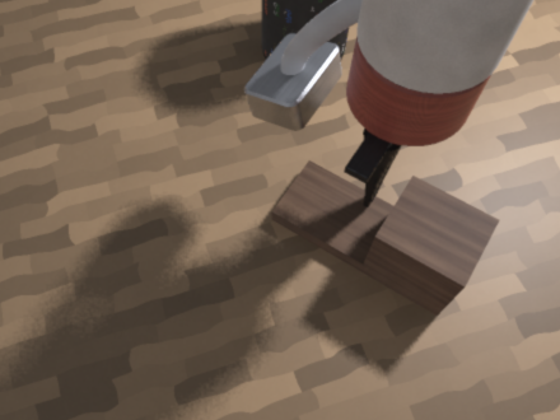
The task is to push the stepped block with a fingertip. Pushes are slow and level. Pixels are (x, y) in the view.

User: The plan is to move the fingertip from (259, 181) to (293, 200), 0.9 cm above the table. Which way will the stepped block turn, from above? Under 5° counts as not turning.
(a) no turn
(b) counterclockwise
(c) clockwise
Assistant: a
